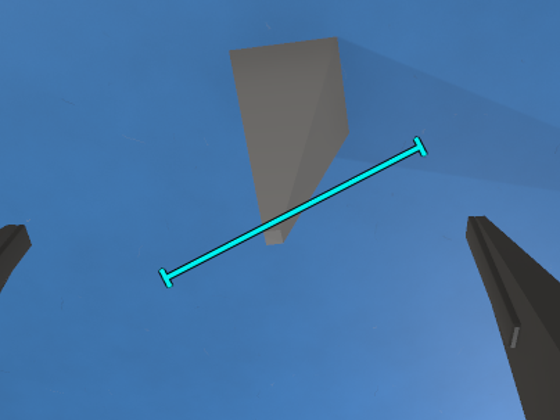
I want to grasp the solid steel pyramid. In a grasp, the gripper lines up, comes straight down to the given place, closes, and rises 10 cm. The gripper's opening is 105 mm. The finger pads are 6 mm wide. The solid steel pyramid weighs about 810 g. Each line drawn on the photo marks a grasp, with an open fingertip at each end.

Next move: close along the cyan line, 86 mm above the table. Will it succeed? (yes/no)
no
